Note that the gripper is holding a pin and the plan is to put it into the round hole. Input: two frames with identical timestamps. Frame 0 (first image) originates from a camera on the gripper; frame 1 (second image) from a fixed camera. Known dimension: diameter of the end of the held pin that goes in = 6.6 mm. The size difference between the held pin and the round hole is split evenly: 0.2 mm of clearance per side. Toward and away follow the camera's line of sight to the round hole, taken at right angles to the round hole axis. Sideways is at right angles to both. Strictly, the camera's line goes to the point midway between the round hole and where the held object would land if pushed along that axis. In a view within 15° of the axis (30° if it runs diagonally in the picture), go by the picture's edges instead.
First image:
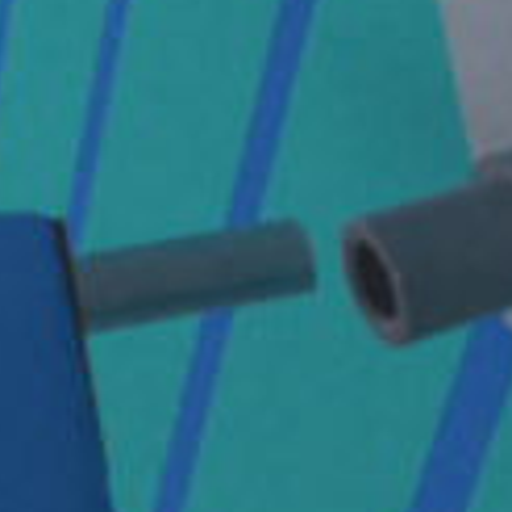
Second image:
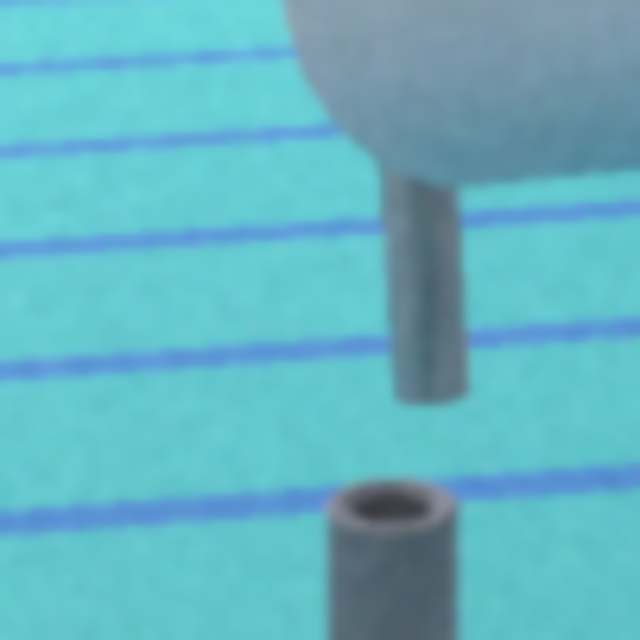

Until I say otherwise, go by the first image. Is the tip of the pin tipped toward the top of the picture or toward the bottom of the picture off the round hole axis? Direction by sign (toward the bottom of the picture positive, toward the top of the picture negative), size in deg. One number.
5
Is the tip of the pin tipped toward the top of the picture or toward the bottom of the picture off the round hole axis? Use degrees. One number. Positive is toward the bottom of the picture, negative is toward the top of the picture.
5
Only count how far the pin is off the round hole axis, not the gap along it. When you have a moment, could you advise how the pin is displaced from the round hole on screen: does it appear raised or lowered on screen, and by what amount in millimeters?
Raised, 4 mm
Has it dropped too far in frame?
No
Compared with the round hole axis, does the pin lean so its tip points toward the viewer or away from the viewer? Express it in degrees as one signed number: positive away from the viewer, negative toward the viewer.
-5
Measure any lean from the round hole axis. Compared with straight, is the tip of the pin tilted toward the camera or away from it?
The tip is tilted 5° toward the camera.
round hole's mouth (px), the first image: (371,282)
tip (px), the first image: (300,254)
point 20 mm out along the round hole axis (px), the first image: (218,331)
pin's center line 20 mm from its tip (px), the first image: (133,284)
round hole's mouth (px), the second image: (392,502)
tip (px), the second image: (431,395)
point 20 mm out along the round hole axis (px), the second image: (390,280)
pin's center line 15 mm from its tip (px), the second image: (421,221)
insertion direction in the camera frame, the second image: [0.03, 0.90, 0.44]
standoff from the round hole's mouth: 0.9 cm
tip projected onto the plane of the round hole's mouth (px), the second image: (431,487)
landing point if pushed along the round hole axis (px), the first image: (364,235)
